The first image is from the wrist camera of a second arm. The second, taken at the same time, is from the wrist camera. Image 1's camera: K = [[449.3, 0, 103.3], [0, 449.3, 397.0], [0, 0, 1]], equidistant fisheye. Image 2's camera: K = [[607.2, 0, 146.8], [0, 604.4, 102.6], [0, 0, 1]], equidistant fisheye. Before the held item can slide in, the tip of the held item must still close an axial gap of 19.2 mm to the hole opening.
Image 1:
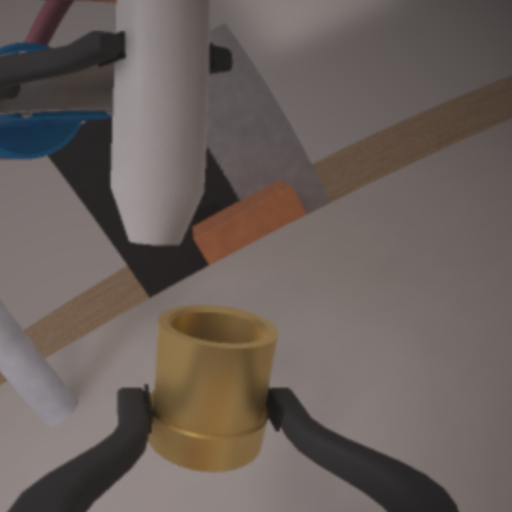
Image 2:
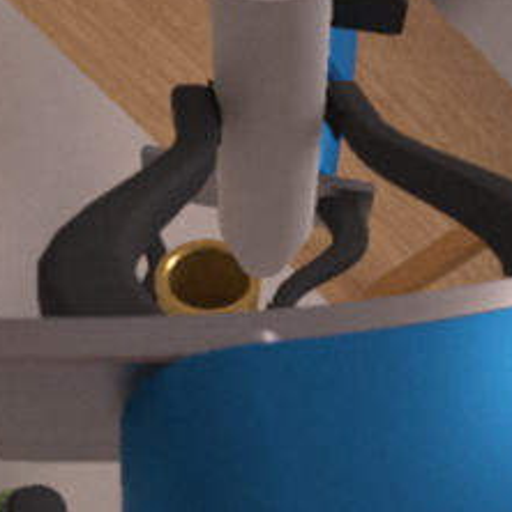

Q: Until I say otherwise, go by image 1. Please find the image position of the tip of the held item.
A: (154, 241)
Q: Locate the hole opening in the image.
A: (218, 323)
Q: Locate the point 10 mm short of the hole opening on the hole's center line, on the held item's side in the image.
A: (222, 286)
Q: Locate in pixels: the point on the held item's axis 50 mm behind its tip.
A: (162, 50)
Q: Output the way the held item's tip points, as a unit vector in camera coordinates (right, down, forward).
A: [-0.03, 0.90, 0.44]
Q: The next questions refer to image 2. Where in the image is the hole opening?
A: (208, 275)
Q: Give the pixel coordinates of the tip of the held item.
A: (263, 258)
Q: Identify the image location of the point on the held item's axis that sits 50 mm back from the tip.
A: (269, 99)
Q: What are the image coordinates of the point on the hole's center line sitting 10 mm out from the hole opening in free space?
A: (209, 252)
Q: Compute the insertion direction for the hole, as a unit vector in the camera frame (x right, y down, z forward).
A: [0.05, 0.85, 0.53]
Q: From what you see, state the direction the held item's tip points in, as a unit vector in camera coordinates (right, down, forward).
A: [0.10, 0.82, 0.57]
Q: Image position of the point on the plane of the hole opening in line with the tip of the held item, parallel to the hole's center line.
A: (257, 305)
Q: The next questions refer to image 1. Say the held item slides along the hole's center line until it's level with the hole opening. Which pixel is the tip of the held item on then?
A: (152, 313)
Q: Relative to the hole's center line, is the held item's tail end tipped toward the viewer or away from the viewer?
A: Away
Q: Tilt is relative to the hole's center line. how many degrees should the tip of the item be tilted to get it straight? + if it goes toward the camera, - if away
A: -4°
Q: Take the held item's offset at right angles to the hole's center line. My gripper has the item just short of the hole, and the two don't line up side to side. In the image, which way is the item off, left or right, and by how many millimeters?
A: Left, 17.5 mm
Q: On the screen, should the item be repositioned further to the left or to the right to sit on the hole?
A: It should be repositioned further to the right.
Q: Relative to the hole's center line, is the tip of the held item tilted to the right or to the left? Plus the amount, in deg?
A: Left, 1 degree
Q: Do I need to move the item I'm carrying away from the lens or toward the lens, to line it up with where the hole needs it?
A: I need to move it toward the lens.
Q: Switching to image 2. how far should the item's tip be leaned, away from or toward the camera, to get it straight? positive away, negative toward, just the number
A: -3°
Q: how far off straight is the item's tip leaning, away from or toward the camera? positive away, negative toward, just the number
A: +3°
